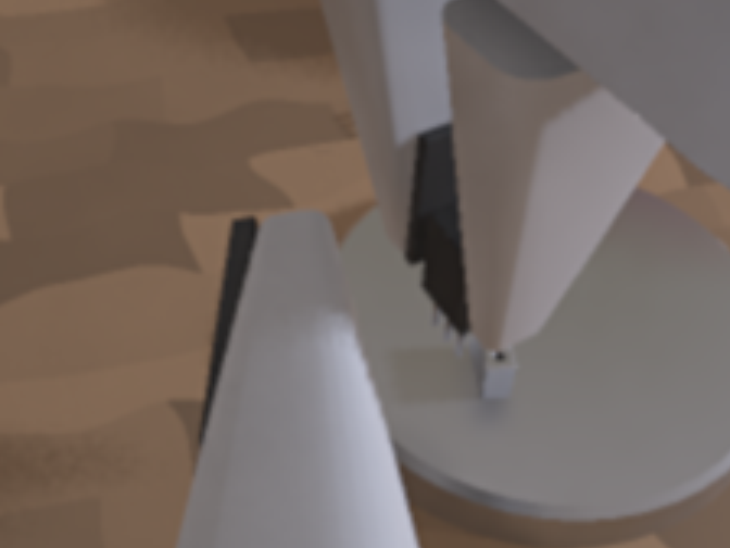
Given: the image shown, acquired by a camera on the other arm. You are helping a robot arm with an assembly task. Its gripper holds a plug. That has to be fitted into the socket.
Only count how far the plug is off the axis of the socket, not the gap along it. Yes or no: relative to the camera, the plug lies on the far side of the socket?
No
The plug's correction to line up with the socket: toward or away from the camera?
Away
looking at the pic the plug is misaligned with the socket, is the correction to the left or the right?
to the right
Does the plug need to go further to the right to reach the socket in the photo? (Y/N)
Y
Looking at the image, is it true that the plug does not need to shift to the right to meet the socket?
No
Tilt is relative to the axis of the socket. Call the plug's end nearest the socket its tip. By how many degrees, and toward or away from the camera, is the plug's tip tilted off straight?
7 degrees, away from the camera.
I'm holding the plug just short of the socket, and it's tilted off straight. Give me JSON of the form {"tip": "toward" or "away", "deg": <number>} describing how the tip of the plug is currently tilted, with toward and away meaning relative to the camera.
{"tip": "away", "deg": 7}
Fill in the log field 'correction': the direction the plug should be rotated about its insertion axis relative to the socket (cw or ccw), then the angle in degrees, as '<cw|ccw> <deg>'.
cw 25
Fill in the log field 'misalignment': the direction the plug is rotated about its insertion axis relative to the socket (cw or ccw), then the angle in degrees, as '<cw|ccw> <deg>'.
ccw 25
